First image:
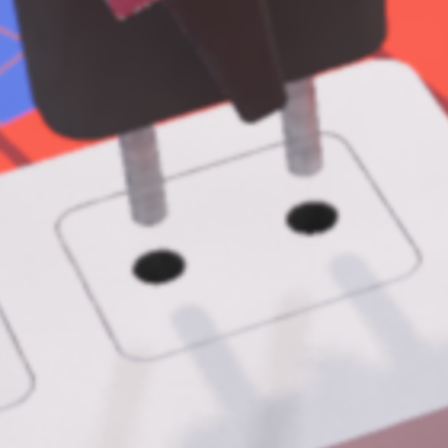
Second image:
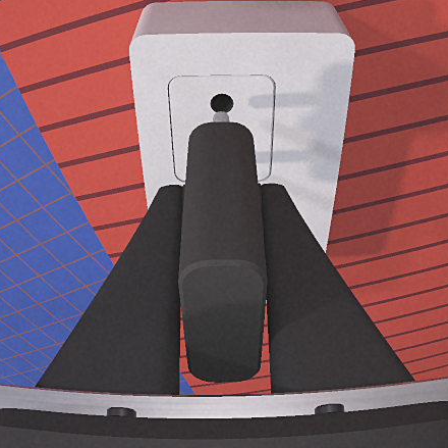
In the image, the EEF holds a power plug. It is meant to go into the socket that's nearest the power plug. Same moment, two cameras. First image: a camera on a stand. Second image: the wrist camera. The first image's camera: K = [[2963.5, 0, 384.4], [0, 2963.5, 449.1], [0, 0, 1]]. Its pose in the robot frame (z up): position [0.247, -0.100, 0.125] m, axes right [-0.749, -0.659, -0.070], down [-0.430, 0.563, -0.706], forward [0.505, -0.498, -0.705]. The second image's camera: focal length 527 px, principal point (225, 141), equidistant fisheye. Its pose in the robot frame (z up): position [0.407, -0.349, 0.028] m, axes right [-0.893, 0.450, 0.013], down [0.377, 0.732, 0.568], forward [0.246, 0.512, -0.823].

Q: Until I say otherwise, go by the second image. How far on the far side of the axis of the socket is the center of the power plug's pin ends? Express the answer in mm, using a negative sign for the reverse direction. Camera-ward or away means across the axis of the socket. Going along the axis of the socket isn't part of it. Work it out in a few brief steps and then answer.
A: The second image: tip at (221, 146), socket at (222, 132)
The first image: tip at (228, 192), socket at (236, 242)
Let g be the gap along the axis, d the offset away from the second image's camera, and s the offset to the right in the second image
s ≈ -0.3 mm
In the second image it looks 4.0 mm out along the axis: 0.55 g + 0.83 d = 4.0
In the first image it looks 5.7 mm out along the axis: 0.76 g - 0.17 d - 0.63 s = 5.7
Solving: g = 7.3 mm, d = 0.0 mm
Final answer: 0.0
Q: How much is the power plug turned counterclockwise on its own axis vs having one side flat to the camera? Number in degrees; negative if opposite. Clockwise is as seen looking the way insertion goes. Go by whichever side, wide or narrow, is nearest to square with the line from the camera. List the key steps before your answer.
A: Across its tip, its midline runs from (213, 146) to (228, 146)
Square to the camera, that would run from (213, 146) to (228, 146)
So it's rolled about 0°
Final answer: 0
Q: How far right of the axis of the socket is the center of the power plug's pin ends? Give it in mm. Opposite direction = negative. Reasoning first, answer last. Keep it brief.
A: Tip at (221, 146), socket at (222, 132)
Gap along the axis ≈ 7.2 mm
Pushed straight in, it lands at (221, 132)
Its miss has a component of 1.0 px left
Scale that way ≈ 3.47 px/mm
Offset = 1.0 / 3.47 = 0.3 mm
Final answer: -0.3
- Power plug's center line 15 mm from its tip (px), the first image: (214, 88)
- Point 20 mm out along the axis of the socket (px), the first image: (217, 106)
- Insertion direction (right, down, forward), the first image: [0.07, 0.71, 0.71]
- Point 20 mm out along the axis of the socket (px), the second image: (223, 175)
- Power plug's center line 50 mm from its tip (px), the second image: (223, 287)
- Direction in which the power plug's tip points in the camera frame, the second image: [-0.01, -0.56, 0.83]
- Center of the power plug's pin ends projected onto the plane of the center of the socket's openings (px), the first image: (235, 240)
